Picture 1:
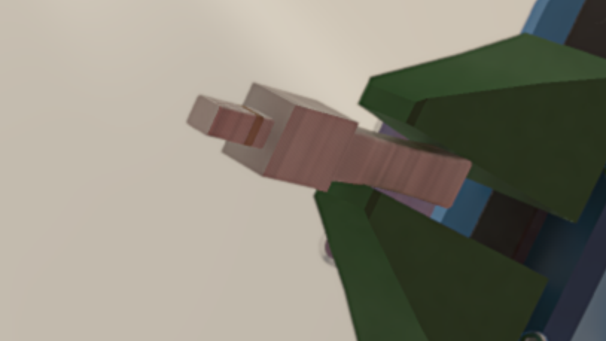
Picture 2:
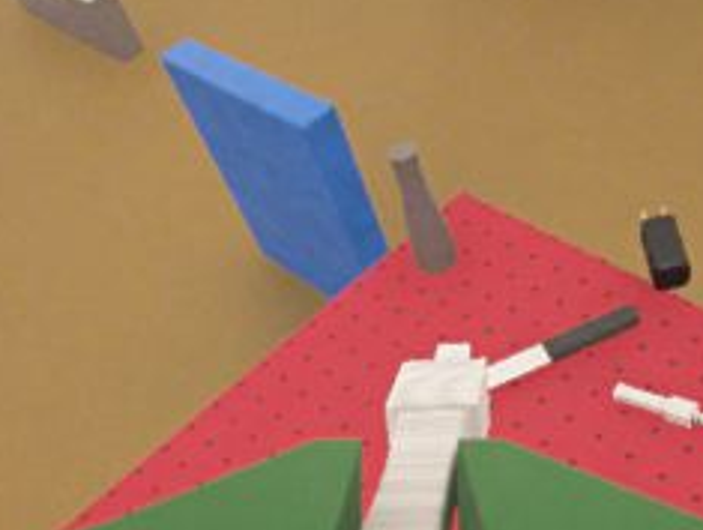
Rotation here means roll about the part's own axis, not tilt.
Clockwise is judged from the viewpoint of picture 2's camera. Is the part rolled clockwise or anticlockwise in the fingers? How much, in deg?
anticlockwise, 6 degrees
